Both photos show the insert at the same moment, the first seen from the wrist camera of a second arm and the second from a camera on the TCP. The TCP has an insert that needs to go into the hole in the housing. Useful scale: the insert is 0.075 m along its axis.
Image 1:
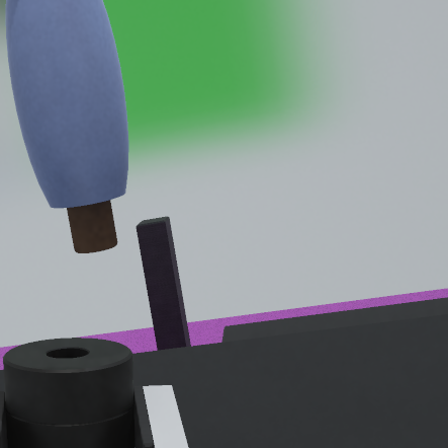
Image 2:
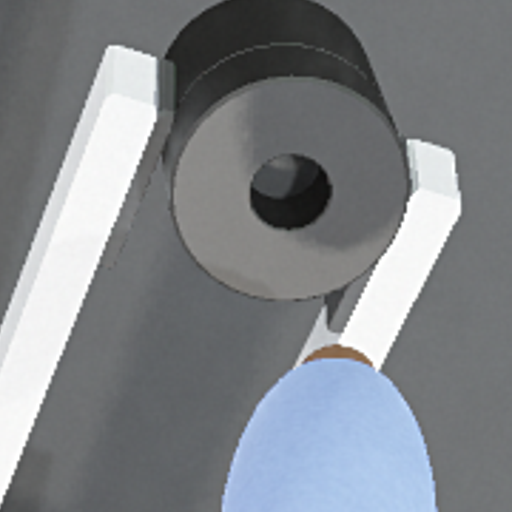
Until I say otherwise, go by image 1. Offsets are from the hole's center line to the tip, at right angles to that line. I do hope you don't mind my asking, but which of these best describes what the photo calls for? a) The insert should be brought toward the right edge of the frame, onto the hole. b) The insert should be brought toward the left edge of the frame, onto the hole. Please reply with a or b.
b

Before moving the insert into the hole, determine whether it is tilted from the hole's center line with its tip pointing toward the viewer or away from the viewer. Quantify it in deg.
away, 3 deg

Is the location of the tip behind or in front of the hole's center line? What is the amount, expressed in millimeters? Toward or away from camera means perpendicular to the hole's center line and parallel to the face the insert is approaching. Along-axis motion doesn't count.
in front, 7.7 mm

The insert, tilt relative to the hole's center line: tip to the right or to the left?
right
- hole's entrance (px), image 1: x=67, y=352
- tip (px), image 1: x=96, y=248
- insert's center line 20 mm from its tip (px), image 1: x=72, y=115
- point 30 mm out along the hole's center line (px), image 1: x=60, y=168
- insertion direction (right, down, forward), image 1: [0.04, 0.98, 0.17]
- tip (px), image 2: x=337, y=378
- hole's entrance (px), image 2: x=290, y=193
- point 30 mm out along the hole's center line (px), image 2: x=331, y=345
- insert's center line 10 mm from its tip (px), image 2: x=334, y=437
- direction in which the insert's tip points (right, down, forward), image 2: [0.05, -0.49, 0.87]
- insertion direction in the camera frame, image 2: [-0.10, -0.48, 0.87]
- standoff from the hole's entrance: 18.1 mm
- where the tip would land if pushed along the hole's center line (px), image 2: x=312, y=286
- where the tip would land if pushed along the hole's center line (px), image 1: x=100, y=364
